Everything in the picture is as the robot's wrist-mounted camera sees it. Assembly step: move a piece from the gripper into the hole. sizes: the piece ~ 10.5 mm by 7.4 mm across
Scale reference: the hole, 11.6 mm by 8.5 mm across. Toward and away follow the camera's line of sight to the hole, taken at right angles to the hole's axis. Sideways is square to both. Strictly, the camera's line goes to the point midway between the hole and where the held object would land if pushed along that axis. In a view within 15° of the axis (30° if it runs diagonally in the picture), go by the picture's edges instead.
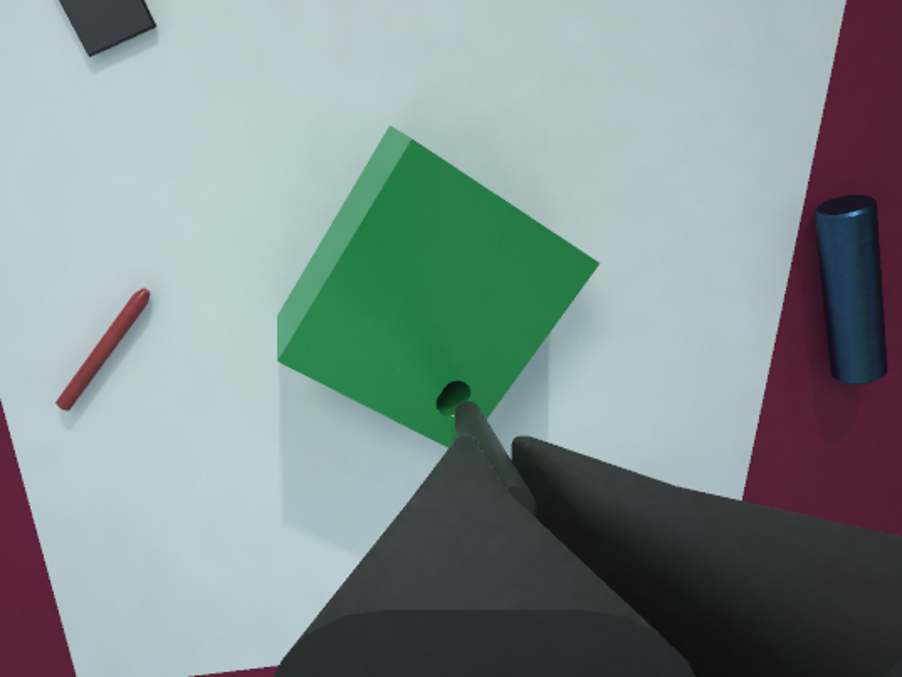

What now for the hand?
Tilt the piece's tail end 19 degrees to the far side, pivoting on its leading end. Roll it 32 degrees clockwise, as seen from its tail end. Move the piece 0.9 mm left and 5.4 mm to the near side. Then guide it straight in.
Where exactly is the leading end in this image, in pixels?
(467, 419)
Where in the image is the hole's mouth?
(453, 398)
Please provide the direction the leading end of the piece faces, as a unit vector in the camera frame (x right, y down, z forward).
[0.03, -0.13, 0.99]
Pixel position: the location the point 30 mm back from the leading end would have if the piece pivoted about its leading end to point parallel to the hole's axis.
(496, 473)
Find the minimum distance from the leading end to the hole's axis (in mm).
5.5 mm
